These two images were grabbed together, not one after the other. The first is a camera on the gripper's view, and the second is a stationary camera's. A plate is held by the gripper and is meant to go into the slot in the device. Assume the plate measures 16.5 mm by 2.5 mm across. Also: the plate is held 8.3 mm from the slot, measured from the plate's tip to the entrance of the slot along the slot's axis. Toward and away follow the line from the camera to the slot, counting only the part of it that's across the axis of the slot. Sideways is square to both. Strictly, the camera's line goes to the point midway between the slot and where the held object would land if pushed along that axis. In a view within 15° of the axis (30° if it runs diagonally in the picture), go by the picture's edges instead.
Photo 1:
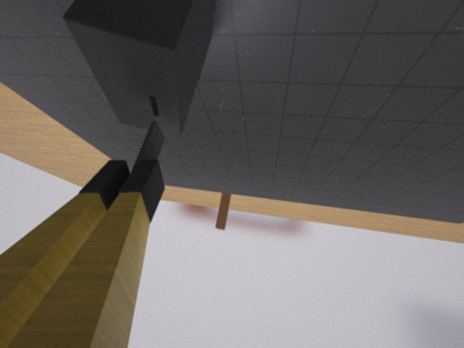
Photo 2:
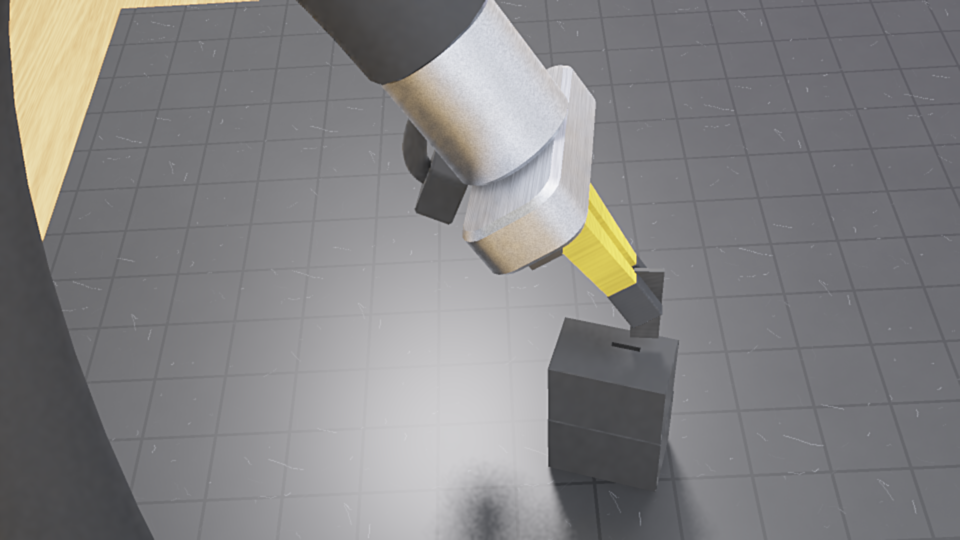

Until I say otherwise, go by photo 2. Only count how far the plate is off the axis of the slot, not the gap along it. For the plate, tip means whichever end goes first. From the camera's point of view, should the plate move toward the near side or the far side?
Toward the near side.
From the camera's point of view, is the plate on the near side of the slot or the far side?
The far side.
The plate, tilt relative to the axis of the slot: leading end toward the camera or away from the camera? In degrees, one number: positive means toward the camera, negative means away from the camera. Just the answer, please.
-1.5
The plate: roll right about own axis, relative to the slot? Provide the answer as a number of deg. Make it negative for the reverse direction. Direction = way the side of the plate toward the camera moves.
11.8
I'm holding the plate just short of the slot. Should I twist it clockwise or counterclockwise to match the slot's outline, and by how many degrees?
Clockwise, 11.8 degrees.
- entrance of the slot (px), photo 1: (154, 106)
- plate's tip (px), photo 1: (159, 130)
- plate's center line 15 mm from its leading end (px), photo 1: (150, 152)
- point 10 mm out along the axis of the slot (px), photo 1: (148, 121)
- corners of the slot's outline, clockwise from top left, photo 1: (148, 95), (155, 97), (159, 116), (153, 115)
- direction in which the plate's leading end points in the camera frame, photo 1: [0.20, -0.91, 0.37]
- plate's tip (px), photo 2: (644, 336)
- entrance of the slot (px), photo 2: (625, 346)
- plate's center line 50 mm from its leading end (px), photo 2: (648, 280)
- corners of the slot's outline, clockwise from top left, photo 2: (611, 341), (640, 347), (639, 351), (610, 345)
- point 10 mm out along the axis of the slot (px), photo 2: (626, 336)
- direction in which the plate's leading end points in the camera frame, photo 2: [0.06, 0.65, 0.75]
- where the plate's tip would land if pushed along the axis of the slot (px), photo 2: (643, 345)
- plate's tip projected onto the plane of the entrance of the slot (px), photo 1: (163, 118)
